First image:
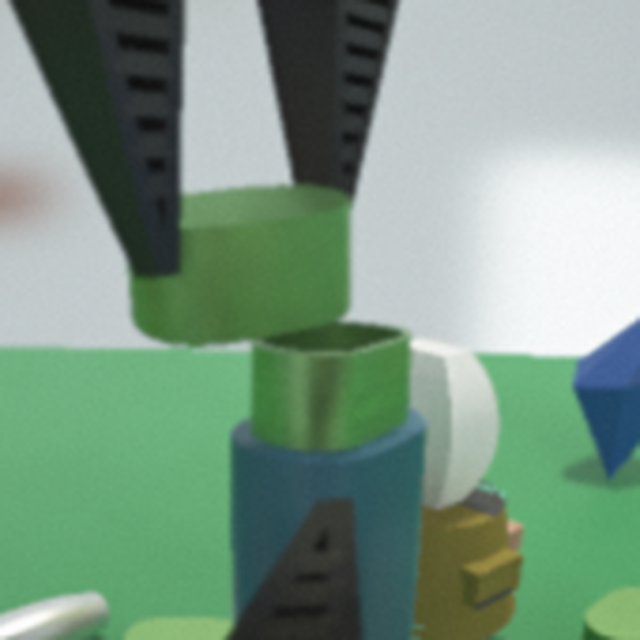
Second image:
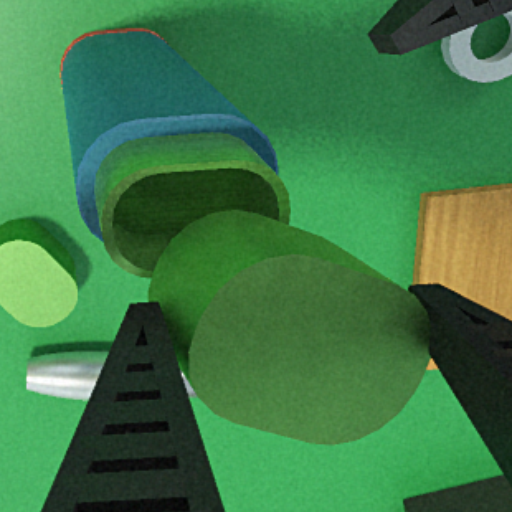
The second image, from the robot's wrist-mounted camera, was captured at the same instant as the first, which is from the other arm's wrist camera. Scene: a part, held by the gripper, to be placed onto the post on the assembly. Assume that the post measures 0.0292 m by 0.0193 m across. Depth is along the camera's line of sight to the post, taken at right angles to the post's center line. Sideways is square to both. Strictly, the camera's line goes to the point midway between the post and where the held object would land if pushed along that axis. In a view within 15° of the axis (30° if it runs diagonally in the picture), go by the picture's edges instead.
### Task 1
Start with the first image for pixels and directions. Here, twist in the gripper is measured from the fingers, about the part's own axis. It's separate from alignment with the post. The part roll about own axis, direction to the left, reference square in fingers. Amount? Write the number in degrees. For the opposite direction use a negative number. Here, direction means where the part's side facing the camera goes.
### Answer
26
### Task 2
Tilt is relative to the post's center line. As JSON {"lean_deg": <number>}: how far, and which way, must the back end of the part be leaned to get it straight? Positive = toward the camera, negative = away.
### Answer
{"lean_deg": -10}
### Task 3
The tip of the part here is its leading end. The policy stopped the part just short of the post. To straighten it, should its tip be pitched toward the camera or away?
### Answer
Its tip should be pitched toward the camera.
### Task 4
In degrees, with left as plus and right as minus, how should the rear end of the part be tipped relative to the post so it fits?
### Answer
-2°
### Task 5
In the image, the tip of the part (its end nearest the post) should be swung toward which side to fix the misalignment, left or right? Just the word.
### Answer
left
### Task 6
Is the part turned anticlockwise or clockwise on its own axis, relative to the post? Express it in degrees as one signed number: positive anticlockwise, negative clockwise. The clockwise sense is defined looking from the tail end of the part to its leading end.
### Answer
-26
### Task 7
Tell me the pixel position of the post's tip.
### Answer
[334, 335]
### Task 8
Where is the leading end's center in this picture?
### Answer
[242, 311]
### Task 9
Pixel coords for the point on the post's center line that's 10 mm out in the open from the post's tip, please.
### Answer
[336, 272]
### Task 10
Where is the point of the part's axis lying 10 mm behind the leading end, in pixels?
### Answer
[240, 250]
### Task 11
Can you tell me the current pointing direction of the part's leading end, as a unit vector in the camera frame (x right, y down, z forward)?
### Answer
[0.01, 0.93, 0.36]
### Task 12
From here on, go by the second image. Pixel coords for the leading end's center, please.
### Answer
[253, 295]
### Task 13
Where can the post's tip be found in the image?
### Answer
[195, 221]
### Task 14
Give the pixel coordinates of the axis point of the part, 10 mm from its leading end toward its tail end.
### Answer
[285, 327]
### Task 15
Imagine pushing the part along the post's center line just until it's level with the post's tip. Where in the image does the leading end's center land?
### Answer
[246, 284]
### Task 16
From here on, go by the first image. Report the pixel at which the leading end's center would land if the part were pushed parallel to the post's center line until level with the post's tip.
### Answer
[242, 333]
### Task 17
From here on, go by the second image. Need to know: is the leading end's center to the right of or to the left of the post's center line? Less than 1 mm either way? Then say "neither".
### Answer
right
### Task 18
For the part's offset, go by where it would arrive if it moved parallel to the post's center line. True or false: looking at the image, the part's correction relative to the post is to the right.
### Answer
False
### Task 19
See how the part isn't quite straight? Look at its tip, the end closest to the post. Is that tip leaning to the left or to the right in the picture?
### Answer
Left
